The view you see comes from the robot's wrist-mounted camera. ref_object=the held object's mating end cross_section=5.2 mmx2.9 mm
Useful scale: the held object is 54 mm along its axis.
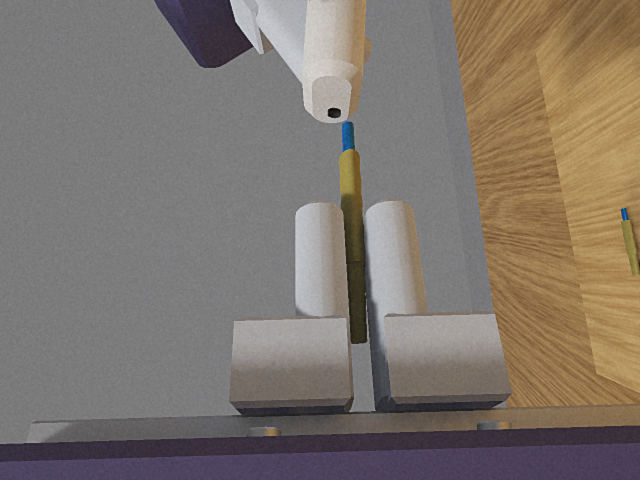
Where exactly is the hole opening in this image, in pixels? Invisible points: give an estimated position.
(334, 113)
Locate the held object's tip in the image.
(347, 126)
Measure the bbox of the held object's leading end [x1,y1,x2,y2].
[341, 121, 353, 131]
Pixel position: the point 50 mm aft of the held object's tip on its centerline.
(357, 325)
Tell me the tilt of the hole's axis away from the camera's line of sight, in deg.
63 deg
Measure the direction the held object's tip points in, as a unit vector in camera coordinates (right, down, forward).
[-0.03, -0.95, 0.32]
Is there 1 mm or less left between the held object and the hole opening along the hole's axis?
Yes
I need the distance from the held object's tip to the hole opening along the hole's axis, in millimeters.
0.5 mm
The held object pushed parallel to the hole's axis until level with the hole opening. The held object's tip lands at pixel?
(347, 124)
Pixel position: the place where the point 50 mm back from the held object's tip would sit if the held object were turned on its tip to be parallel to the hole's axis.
(337, 326)
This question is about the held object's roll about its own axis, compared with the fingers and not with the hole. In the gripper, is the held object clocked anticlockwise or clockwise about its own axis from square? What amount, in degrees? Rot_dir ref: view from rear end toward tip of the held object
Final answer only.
0 deg
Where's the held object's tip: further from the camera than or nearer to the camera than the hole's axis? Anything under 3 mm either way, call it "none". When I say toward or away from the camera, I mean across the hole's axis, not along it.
Further
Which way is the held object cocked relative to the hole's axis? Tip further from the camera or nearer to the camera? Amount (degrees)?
Further, 6 deg
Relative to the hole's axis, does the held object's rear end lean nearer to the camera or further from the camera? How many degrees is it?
Nearer, 6 deg
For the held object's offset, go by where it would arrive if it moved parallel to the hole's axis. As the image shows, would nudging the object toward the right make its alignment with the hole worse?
Yes
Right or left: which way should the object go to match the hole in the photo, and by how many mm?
Left, 3.5 mm
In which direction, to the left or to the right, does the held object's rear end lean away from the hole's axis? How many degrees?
Right, 5 deg
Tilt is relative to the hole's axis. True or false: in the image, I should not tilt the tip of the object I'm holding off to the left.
True
